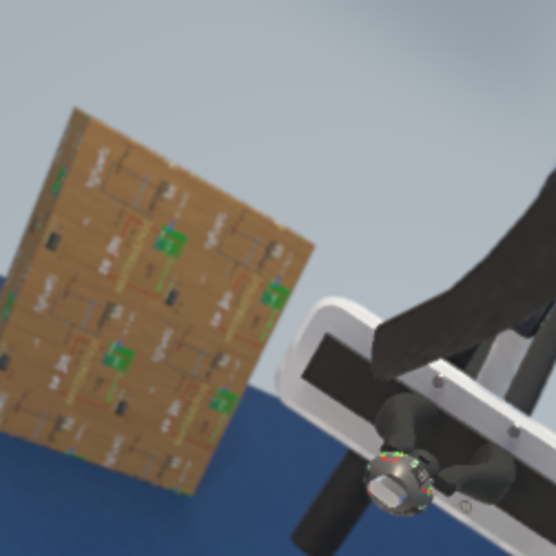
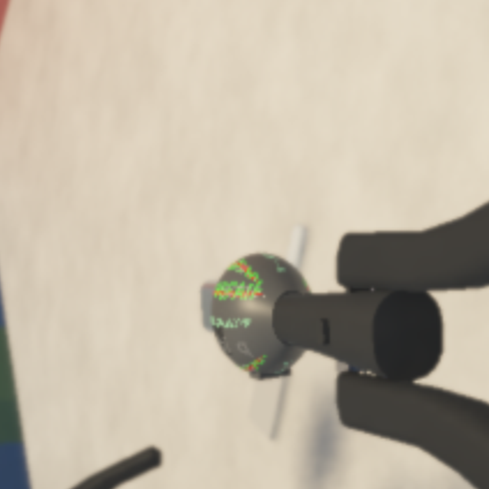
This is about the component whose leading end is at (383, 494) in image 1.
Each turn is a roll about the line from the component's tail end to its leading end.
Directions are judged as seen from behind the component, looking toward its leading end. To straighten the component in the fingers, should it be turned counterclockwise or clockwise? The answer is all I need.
Clockwise
